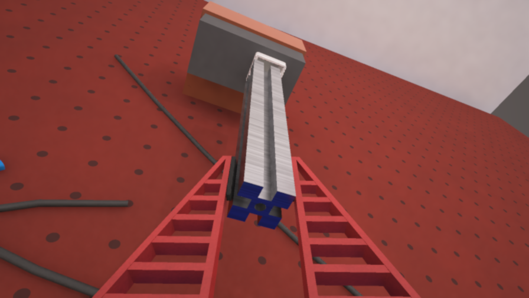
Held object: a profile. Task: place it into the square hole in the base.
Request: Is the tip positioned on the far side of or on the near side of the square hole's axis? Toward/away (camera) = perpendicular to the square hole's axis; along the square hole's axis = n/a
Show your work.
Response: Tip at (262, 76), square hole at (265, 74)
Gap along the axis ≈ 14.7 mm
Pushed straight in, it lands at (262, 69)
Its miss has a component of 5.6 px to the near side
Scale that way ≈ 1.22 px/mm
Offset = 5.6 / 1.22 = 4.6 mm
=> near side

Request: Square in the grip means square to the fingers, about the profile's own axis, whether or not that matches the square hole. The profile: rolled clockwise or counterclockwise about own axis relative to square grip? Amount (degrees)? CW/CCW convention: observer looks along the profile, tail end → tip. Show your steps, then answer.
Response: Across its tip, its midline runs from (249, 71) to (274, 81)
Square in the fingers, that would run from (248, 76) to (275, 76)
So it's rolled about 21° clockwise
=> 21 degrees clockwise

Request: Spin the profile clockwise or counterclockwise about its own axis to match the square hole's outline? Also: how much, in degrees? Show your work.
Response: Across its tip, its midline runs from (249, 71) to (274, 81)
Matched to the square hole, that would run from (249, 71) to (274, 81)
So it's rolled about 0°
=> 0 degrees

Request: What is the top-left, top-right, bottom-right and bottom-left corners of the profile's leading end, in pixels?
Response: (254, 58), (279, 68), (269, 92), (245, 83)

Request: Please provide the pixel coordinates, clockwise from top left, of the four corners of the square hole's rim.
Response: (258, 57), (283, 67), (272, 91), (248, 82)

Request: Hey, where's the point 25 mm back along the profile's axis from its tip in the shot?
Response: (262, 90)

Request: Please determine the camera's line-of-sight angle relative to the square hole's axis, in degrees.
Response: 21

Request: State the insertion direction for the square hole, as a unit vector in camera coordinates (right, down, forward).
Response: [0.00, -0.59, 0.81]

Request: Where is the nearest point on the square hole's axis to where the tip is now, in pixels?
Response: (265, 82)

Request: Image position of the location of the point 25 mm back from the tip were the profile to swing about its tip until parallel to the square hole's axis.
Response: (262, 90)

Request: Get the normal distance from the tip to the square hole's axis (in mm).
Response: 5.3
